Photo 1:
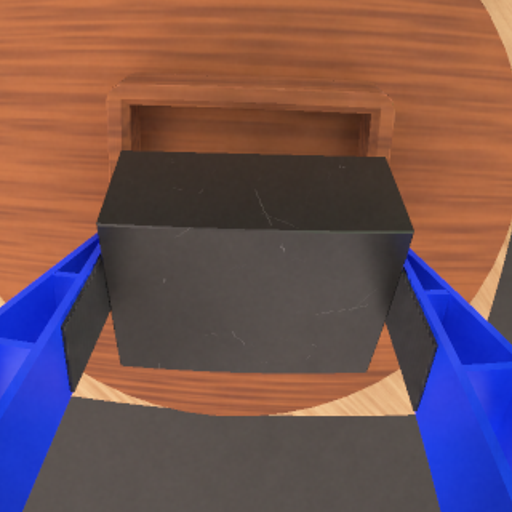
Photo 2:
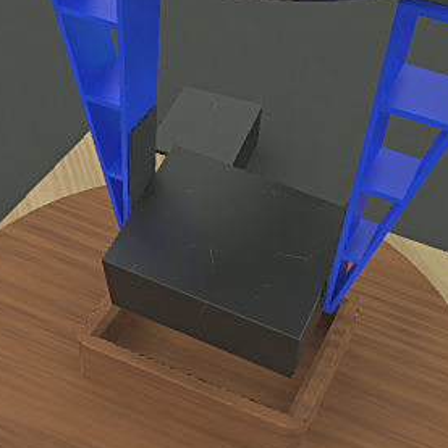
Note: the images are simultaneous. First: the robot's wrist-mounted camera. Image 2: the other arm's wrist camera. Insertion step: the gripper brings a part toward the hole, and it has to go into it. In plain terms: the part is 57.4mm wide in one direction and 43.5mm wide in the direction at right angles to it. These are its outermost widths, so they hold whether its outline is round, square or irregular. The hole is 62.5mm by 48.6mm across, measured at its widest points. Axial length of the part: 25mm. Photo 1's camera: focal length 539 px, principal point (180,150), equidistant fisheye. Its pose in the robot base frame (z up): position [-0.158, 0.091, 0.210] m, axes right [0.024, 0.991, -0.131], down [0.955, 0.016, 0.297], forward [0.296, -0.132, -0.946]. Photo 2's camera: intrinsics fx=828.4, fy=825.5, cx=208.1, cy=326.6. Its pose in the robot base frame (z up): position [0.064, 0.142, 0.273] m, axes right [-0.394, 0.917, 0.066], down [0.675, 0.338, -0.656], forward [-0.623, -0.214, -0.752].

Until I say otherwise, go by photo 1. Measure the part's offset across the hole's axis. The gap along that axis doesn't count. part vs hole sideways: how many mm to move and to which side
1.0 mm, left
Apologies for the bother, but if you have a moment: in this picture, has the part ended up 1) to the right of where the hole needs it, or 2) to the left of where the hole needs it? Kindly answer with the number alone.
1
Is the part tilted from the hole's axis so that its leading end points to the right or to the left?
Left
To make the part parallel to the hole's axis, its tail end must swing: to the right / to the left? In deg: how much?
Left, 2°
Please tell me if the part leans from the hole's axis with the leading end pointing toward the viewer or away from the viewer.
Toward
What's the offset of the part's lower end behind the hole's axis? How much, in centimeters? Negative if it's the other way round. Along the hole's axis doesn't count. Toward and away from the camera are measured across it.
0.08
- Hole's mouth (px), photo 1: (246,200)
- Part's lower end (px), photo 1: (249,231)
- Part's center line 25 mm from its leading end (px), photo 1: (250,311)
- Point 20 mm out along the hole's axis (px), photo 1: (245,233)
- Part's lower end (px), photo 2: (230,282)
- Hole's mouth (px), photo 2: (224,316)
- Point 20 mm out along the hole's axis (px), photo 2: (229,272)
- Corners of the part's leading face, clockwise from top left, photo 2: (176,195), (346,260), (291,379), (111,304)
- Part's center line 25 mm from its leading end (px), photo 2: (232,236)
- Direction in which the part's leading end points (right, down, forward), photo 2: [0.01, 0.45, 0.89]
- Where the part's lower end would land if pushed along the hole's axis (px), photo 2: (226,319)
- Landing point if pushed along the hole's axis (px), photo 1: (250,203)
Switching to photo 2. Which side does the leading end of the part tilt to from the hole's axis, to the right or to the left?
Right
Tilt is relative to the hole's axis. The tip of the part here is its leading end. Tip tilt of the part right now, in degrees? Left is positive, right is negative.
-3°
